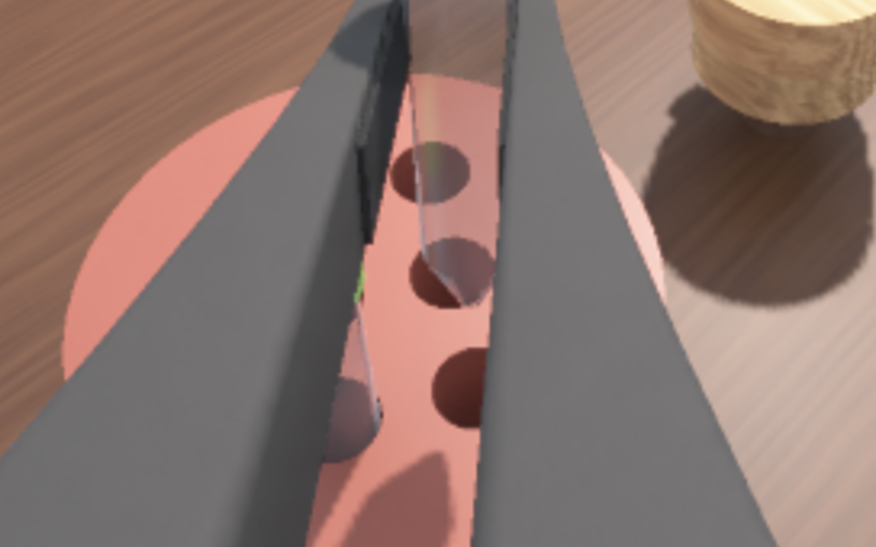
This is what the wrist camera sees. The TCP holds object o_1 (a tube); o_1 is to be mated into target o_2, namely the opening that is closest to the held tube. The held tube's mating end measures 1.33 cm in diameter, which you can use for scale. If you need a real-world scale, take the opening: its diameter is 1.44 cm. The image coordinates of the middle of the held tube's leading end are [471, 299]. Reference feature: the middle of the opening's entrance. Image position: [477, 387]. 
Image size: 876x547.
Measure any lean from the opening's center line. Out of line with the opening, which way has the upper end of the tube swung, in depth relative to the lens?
Away from the lens

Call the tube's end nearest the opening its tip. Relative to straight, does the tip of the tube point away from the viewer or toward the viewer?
toward

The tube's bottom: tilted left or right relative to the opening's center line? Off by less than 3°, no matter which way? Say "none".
none

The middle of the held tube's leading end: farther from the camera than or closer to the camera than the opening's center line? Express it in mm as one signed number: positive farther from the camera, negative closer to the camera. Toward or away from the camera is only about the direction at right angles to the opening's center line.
+3

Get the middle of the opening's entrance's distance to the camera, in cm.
22.1 cm

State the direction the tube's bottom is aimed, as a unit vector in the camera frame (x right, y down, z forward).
[-0.01, 0.81, 0.59]

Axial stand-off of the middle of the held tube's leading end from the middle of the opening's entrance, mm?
19 mm

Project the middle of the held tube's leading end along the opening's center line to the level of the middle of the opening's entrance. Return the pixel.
[477, 370]
